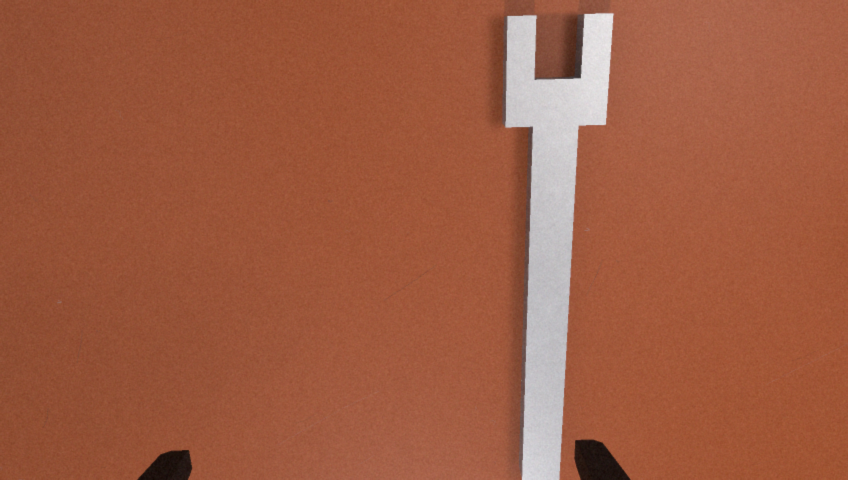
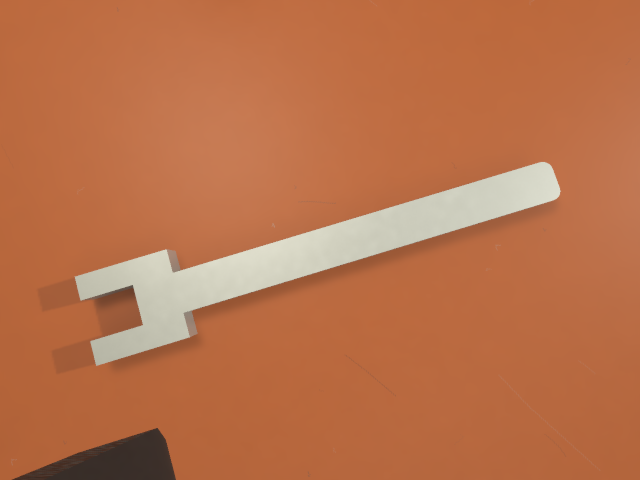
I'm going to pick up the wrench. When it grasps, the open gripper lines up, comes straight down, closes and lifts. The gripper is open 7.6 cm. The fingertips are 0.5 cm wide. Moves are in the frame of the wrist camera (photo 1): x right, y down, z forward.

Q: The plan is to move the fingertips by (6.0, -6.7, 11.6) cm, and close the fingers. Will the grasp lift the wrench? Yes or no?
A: No

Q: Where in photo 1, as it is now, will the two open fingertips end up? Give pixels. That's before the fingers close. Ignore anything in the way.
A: (459, 179) and (655, 174)

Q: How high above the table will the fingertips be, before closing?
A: 1.4 cm
